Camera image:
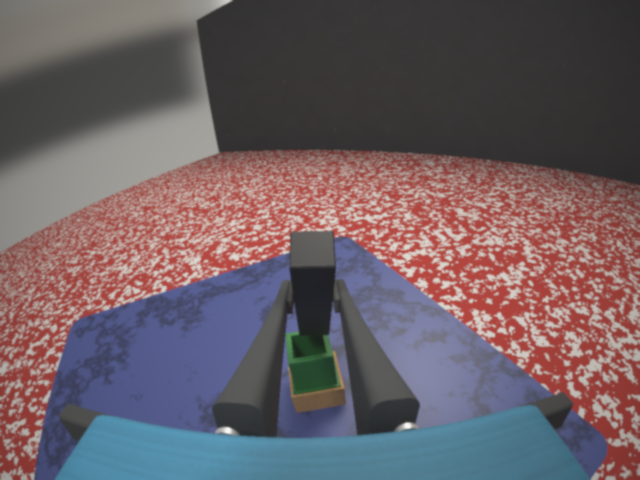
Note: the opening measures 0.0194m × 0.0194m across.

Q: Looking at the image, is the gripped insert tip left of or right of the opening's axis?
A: Right
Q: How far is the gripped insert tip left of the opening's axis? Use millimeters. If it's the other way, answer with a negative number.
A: -5.8
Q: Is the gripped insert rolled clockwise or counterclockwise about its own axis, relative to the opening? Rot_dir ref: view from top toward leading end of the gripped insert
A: Clockwise
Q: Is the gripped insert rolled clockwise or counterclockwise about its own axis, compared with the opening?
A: Clockwise
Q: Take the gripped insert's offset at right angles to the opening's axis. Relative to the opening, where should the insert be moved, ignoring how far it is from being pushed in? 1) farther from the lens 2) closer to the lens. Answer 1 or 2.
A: 2
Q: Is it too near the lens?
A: No
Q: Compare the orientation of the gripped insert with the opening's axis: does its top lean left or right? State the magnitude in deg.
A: Right, 3°
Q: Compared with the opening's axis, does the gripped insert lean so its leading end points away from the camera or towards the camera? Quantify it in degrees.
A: Away, 27°
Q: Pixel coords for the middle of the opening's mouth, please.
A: x=308, y=344
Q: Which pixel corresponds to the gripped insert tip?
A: x=313, y=322
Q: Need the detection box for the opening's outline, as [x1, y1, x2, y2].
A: [290, 330, 326, 358]
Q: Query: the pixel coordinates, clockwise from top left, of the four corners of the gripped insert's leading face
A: x=300, y=310, x=327, y=309, x=328, y=334, x=300, y=335
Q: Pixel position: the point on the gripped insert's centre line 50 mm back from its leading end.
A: x=313, y=280
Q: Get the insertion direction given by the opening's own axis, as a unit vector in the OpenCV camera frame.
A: [0.12, 0.89, 0.45]
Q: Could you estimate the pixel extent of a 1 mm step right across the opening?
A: 1.7
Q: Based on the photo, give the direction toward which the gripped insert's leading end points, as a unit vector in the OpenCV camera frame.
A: [0.00, 0.60, 0.80]
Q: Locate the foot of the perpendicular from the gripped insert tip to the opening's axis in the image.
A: x=305, y=330
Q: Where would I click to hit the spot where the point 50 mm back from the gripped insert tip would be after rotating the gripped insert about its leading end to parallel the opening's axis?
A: x=300, y=247
